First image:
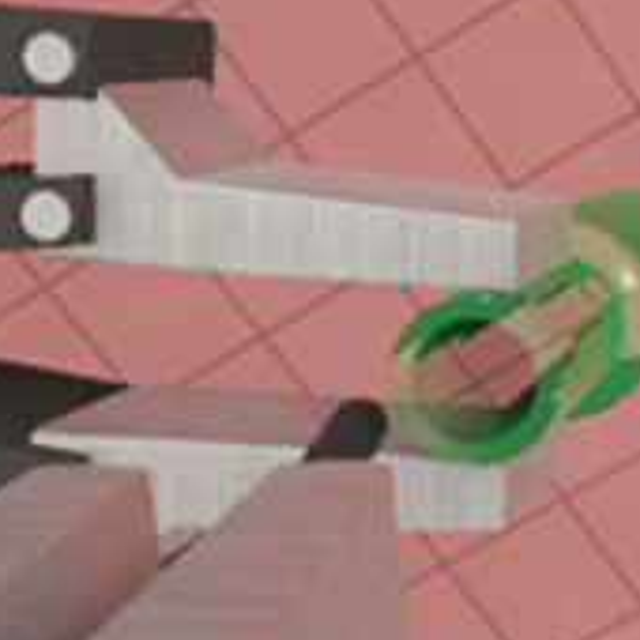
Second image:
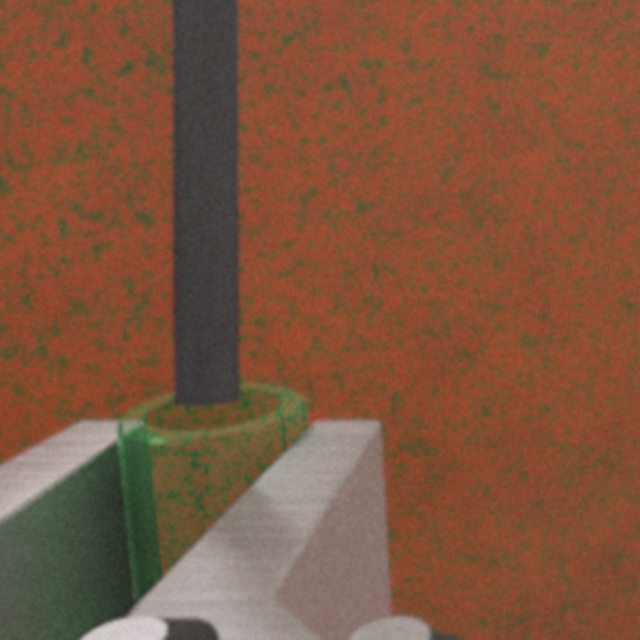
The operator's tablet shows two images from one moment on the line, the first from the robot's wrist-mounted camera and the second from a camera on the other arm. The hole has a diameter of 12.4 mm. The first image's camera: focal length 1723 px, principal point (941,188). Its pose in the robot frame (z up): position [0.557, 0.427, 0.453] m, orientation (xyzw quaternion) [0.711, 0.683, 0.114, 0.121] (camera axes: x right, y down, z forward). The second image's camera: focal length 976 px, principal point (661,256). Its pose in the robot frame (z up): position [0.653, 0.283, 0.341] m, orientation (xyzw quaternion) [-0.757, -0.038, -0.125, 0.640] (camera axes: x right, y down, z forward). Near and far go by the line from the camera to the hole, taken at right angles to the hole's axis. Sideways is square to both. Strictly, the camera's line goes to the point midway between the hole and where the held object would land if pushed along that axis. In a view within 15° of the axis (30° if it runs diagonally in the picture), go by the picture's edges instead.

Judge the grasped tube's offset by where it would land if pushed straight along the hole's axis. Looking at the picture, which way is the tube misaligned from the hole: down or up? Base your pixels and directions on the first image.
Down
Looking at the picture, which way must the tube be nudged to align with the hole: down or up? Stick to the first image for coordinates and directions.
Up
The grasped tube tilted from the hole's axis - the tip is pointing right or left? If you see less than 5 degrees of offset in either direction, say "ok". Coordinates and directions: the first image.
Left
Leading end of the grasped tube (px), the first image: (360,424)
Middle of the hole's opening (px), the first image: (473,381)
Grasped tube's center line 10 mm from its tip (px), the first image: (343,449)
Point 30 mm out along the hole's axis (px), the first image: (366,458)
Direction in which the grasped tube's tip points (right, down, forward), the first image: [-0.19, -0.09, 0.98]
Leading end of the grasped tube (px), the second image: (207,401)
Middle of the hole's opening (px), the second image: (214,408)
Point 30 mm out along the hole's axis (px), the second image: (188,98)
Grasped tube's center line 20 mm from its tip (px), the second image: (206,174)
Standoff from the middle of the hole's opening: 3.9 mm
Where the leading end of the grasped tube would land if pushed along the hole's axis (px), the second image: (211,444)
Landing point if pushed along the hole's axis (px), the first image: (374,415)
